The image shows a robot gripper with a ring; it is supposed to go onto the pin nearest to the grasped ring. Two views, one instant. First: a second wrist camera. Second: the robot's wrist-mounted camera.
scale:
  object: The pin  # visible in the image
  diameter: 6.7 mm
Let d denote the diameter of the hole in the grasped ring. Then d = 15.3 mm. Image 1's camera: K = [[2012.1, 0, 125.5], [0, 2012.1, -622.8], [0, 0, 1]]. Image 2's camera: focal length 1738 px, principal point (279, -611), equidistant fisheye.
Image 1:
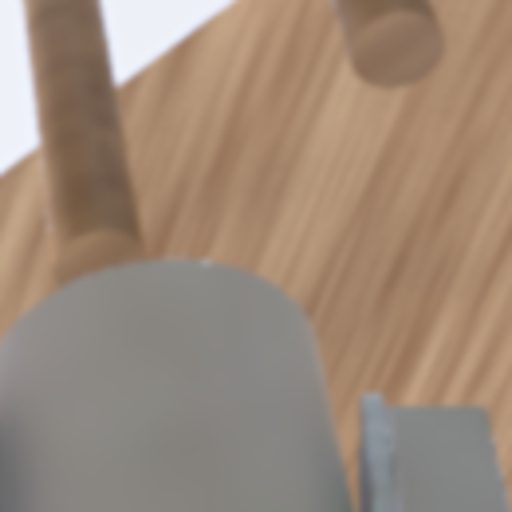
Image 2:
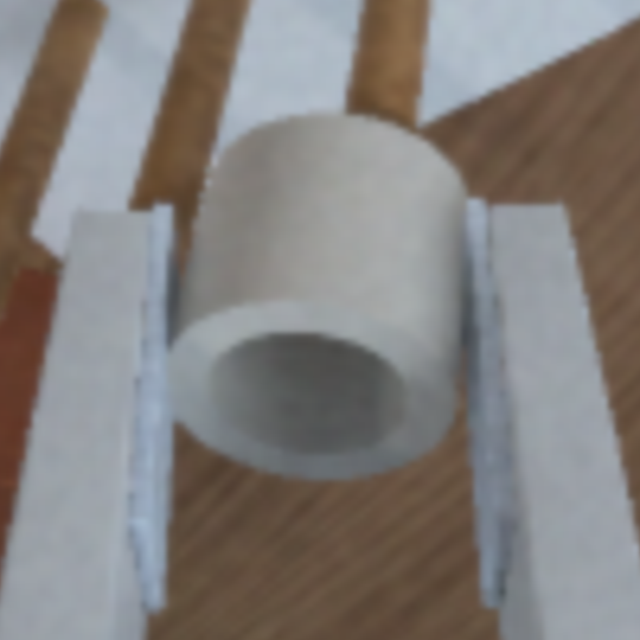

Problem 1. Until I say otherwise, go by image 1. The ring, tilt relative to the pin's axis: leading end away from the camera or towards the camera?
Towards
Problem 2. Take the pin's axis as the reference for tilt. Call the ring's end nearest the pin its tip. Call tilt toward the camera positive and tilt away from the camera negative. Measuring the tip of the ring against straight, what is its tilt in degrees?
+3°
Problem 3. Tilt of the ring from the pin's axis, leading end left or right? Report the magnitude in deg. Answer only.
1° right
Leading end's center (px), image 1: (152, 371)
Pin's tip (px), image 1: (100, 265)
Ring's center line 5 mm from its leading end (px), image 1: (162, 441)
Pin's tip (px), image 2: (377, 133)
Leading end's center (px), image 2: (337, 205)
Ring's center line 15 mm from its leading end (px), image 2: (317, 336)
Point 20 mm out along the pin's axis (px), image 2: (350, 305)
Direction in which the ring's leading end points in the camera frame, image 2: [0.13, -0.31, 0.94]
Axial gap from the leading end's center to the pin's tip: 9.1 mm
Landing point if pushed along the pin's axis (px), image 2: (350, 131)
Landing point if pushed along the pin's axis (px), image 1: (134, 261)
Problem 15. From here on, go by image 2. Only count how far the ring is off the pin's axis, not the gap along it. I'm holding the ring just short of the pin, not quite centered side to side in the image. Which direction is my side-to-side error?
Leftward.
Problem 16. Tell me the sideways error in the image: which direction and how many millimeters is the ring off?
Left, 2.4 mm
